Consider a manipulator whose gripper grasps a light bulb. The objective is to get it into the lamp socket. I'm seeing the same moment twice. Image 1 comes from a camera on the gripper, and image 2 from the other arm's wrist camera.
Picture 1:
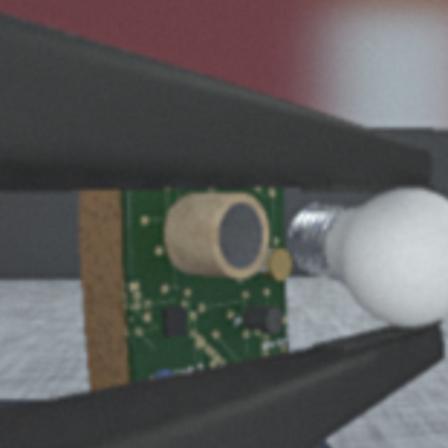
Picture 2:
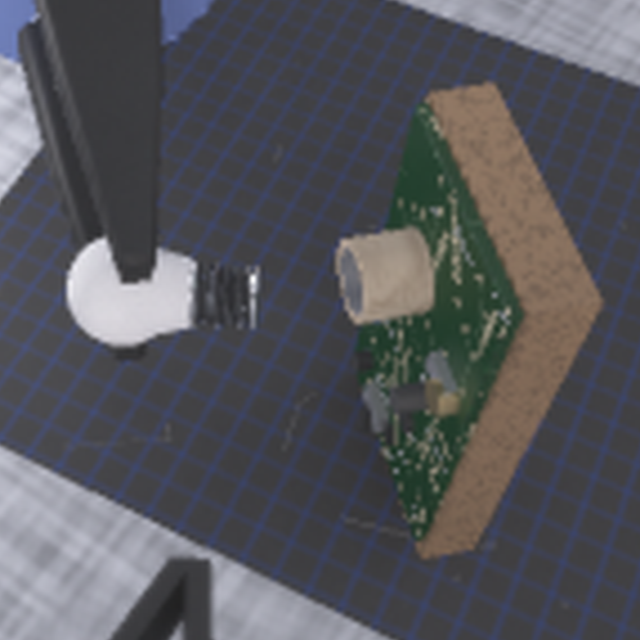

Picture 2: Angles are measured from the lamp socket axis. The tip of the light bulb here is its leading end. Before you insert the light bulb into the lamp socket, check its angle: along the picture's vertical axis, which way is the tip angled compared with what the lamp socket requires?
Down
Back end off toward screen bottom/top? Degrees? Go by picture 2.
Toward screen top, 13°
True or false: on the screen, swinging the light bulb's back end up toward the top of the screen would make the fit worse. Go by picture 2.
True
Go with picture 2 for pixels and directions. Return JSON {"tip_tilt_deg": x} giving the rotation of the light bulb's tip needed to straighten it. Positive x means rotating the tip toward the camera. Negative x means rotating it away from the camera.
{"tip_tilt_deg": -14}
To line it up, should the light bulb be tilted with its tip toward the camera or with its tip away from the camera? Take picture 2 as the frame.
Tilt it 14° with its tip away from the camera.
